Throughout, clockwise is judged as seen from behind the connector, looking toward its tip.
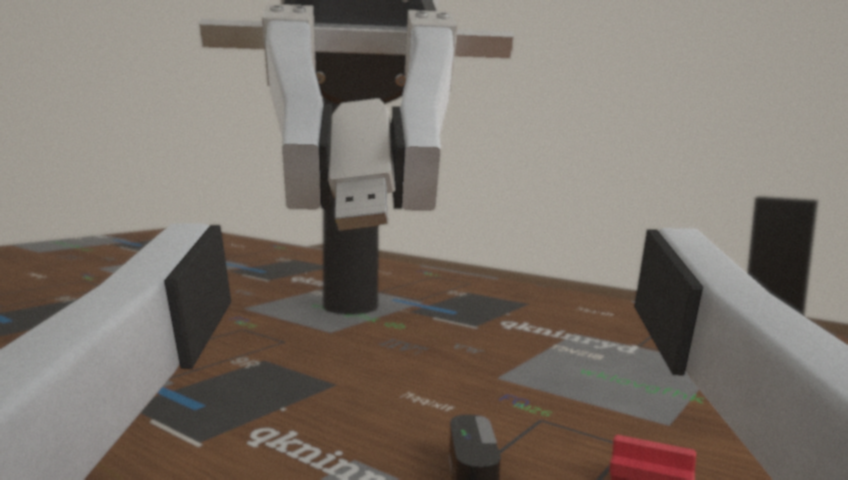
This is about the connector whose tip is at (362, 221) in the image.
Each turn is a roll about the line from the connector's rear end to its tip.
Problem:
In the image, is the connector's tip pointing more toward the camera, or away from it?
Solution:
Toward

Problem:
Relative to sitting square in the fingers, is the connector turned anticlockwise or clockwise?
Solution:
Clockwise
